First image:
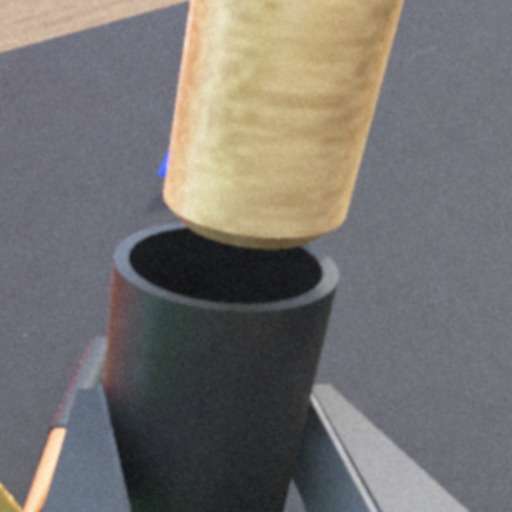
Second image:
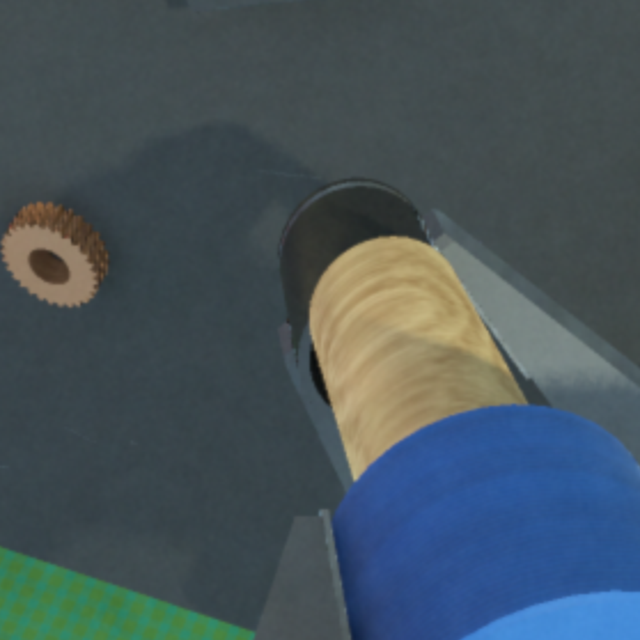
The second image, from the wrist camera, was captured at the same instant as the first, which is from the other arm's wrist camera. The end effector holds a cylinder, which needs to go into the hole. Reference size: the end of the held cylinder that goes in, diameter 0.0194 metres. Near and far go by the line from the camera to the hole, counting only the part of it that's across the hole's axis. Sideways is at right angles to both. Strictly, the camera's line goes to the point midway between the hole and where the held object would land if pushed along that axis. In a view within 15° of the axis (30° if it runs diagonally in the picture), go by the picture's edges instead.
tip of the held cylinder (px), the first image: [249, 220]
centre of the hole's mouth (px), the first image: [224, 262]
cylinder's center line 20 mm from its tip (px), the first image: [290, 21]
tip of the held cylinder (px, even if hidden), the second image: [382, 306]
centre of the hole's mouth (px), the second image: [384, 356]
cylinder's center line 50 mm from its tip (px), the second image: [472, 519]
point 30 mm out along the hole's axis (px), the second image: [421, 473]
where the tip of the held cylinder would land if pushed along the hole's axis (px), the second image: [380, 300]
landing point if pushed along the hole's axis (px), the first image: [246, 237]

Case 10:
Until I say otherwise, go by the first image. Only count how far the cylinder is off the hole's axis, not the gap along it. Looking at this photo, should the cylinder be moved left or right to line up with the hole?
It should be moved left.

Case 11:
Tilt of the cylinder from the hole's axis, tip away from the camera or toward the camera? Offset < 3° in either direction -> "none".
none

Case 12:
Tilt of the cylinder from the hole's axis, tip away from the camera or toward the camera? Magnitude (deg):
away, 1°

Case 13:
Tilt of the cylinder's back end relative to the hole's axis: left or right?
right

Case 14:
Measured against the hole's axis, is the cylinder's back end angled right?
yes

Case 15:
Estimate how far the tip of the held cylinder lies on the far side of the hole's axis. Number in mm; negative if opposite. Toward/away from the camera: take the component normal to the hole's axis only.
7.7

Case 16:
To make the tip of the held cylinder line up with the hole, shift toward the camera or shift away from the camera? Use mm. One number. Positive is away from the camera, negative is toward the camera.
-7.7
